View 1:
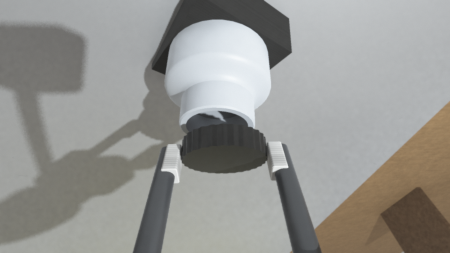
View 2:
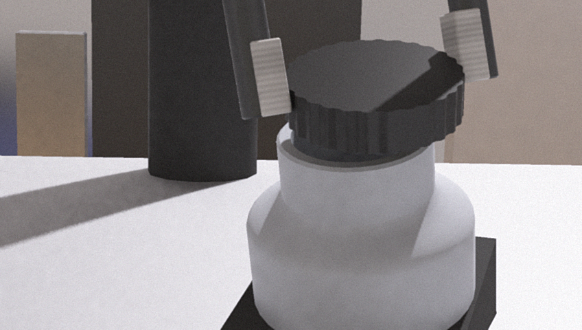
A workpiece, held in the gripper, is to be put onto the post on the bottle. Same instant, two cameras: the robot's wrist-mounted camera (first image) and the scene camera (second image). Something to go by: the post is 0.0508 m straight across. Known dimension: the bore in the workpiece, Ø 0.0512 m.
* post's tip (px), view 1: (217, 127)
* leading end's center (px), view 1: (224, 142)
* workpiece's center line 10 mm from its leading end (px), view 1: (224, 156)
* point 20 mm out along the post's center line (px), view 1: (216, 155)
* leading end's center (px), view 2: (373, 112)
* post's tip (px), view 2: (354, 132)
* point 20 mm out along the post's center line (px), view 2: (351, 74)
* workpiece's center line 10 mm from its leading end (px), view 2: (373, 83)
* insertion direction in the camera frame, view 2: [0.08, 0.89, 0.46]
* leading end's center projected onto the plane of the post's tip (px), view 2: (374, 137)
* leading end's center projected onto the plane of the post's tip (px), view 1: (224, 131)
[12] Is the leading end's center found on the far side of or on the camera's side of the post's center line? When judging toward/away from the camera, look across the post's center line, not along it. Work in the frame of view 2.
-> camera's side
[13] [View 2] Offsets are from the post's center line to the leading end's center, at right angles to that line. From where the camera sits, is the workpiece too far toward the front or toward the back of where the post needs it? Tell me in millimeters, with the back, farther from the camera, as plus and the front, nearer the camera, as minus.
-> -4.1 mm
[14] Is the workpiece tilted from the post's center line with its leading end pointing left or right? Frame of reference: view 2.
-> left
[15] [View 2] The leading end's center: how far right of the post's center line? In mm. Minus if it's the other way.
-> 6.3
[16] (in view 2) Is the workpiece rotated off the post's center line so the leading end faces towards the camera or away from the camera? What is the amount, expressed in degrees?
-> away, 1°
